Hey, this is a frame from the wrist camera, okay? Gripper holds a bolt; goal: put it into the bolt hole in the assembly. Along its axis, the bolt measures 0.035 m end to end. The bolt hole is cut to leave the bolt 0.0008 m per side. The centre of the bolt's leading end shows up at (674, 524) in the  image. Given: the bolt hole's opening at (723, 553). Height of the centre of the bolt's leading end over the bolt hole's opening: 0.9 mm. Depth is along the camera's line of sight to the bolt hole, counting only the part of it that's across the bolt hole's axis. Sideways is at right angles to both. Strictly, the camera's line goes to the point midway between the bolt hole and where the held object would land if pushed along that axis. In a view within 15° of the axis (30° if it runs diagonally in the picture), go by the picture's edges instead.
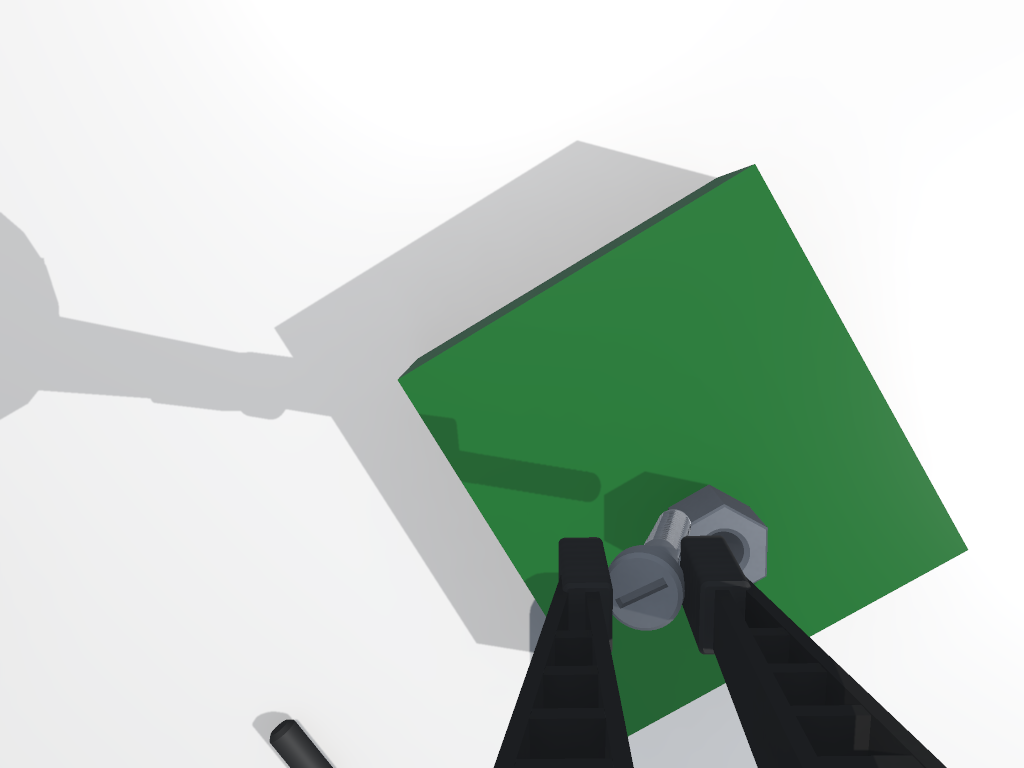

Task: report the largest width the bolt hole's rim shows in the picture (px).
43 px

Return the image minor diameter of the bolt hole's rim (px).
40 px

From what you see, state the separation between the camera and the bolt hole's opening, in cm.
16.8 cm

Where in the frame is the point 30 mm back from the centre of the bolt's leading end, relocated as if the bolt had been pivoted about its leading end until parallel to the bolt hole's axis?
(709, 588)

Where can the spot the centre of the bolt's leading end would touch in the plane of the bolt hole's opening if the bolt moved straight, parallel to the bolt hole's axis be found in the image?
(673, 523)

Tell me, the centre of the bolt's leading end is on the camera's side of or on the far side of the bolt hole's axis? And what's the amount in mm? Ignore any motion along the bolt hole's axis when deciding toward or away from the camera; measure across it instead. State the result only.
camera's side, 9.4 mm

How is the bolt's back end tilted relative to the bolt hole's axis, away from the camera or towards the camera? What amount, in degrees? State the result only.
towards, 10°

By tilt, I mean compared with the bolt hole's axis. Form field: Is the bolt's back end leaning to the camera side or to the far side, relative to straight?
The back end leans 10° to the camera side.
